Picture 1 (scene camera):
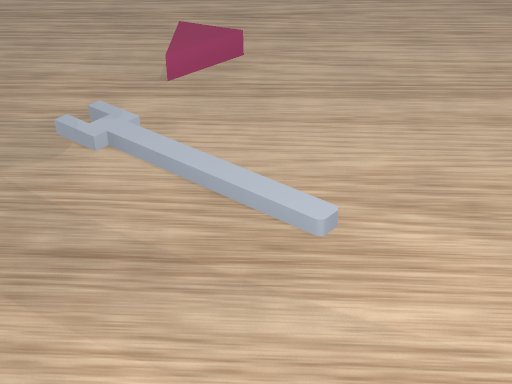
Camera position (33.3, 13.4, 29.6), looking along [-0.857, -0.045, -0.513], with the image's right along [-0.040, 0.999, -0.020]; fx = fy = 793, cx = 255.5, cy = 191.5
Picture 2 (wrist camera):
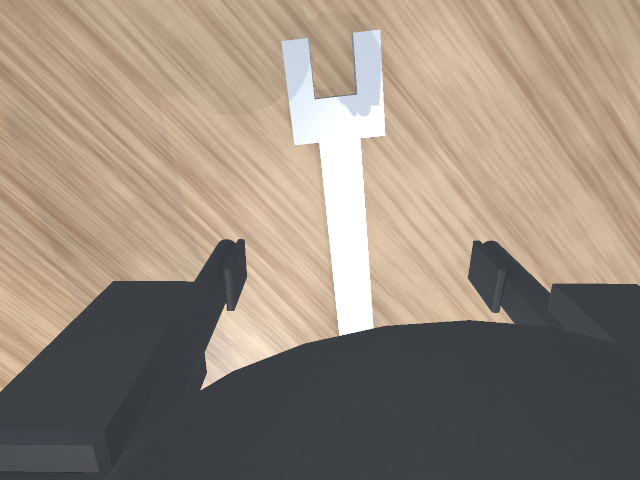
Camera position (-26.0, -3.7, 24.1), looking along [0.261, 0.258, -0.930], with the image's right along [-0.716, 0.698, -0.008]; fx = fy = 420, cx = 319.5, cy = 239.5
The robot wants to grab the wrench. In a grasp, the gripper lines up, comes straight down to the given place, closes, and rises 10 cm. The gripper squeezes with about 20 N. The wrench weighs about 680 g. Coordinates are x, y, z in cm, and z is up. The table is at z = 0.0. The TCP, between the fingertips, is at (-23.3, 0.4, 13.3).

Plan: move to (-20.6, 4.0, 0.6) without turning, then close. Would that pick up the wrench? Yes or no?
Yes

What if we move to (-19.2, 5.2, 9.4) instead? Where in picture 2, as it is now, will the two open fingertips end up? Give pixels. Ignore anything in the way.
(280, 355) and (428, 356)

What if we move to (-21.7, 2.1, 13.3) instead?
(252, 327) and (460, 329)

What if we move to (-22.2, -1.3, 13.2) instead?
(176, 242) and (401, 243)

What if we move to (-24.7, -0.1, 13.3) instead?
(265, 213) and (498, 214)

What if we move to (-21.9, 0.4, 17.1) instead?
(168, 377) and (474, 379)

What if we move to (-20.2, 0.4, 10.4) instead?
(201, 281) and (374, 282)

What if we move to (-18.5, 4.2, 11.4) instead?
(243, 384) and (410, 385)

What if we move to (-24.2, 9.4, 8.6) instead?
(430, 336) and (575, 337)
